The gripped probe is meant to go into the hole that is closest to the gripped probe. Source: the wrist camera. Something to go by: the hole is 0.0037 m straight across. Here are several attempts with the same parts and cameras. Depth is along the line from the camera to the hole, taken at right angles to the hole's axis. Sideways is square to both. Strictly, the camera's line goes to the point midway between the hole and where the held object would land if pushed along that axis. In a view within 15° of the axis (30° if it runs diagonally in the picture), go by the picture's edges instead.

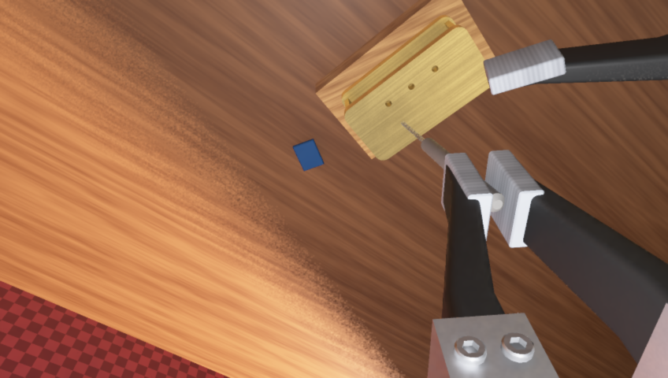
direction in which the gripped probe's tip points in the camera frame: [-0.14, -0.39, 0.91]

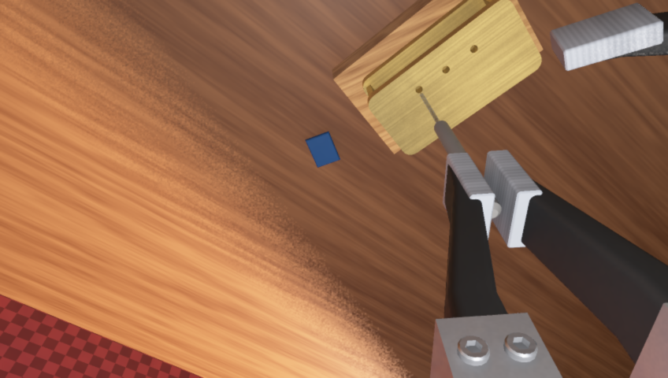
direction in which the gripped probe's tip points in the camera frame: [-0.05, -0.54, 0.84]

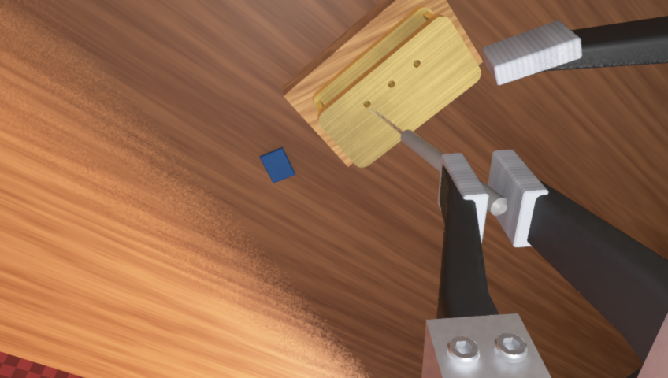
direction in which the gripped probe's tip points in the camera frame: [-0.32, -0.45, 0.83]

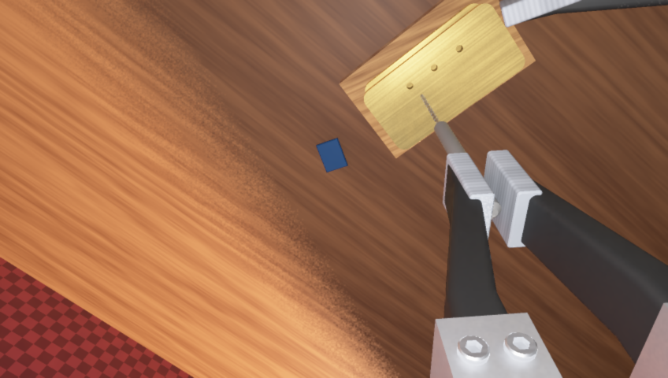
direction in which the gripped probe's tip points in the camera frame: [-0.05, -0.53, 0.85]

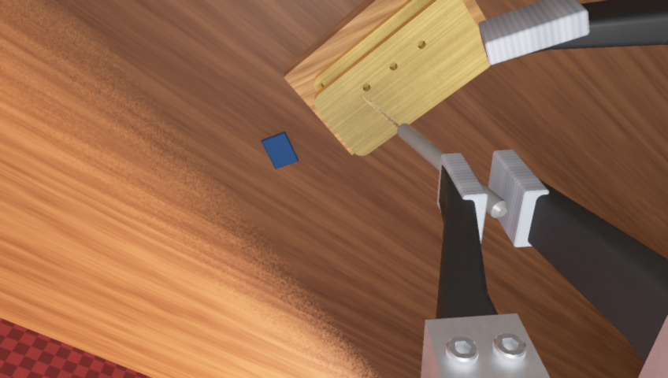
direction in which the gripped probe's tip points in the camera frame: [-0.35, -0.51, 0.79]

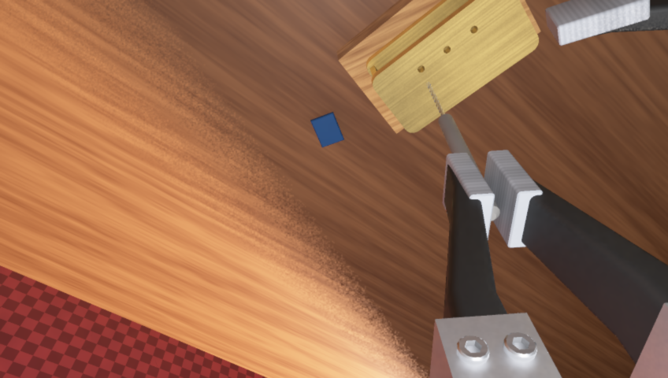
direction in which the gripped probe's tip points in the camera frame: [-0.02, -0.59, 0.81]

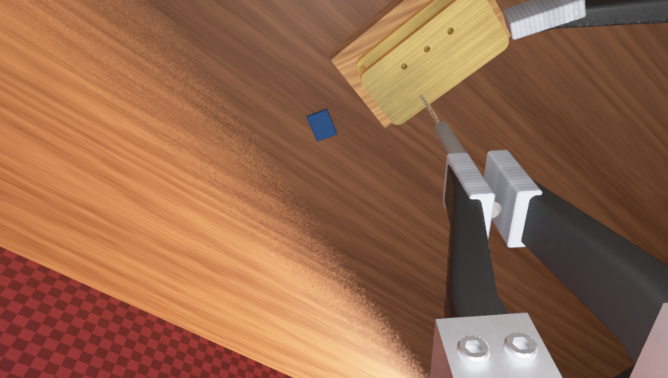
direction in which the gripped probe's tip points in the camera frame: [-0.05, -0.53, 0.85]
